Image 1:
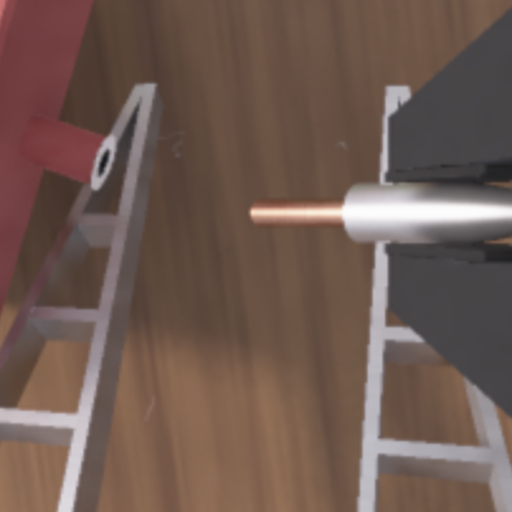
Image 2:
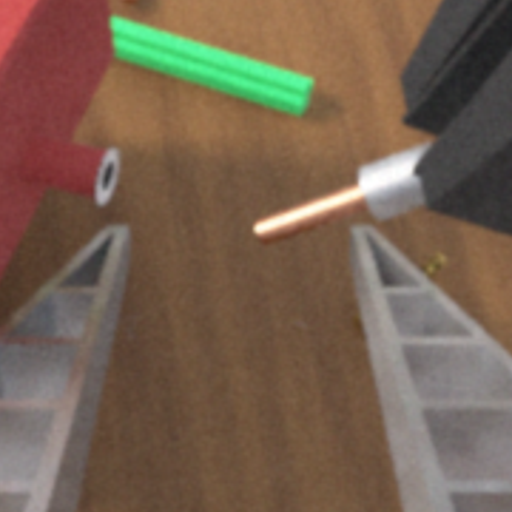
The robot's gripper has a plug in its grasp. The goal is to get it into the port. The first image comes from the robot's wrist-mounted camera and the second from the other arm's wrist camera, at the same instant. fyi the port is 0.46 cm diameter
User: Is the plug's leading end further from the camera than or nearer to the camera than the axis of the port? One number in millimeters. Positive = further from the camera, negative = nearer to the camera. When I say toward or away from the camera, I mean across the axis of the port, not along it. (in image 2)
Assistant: 3.8

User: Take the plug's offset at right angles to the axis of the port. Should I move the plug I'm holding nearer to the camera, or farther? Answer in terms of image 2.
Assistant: I should move it nearer.

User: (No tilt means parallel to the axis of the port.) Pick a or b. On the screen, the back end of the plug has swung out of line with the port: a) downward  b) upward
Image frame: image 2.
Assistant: b

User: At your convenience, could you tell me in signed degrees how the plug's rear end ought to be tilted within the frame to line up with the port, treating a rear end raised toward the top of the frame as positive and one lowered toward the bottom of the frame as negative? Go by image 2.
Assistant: -32°

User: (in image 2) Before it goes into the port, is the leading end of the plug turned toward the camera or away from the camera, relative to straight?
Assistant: away

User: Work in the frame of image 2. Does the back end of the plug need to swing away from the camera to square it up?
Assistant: Yes
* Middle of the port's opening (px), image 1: (103, 162)
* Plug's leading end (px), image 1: (256, 212)
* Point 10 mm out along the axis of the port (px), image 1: (165, 184)
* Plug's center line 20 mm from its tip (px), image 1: (371, 212)
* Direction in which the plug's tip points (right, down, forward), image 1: [-0.76, 0.00, 0.65]
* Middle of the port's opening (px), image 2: (107, 176)
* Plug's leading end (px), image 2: (258, 234)
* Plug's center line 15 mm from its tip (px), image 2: (351, 200)
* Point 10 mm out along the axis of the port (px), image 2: (171, 192)
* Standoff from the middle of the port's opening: 23.6 mm
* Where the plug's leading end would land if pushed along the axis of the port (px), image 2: (110, 196)
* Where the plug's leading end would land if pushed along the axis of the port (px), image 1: (112, 163)

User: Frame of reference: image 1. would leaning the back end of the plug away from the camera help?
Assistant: yes

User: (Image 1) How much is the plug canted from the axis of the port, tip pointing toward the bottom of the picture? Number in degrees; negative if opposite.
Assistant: 15

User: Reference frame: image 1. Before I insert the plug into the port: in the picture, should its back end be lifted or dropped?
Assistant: Dropped

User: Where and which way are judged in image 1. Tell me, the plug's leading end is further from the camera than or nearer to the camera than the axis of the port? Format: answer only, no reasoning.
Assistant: Further

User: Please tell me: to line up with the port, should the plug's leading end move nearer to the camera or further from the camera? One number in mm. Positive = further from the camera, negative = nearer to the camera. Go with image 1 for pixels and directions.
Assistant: -4.7
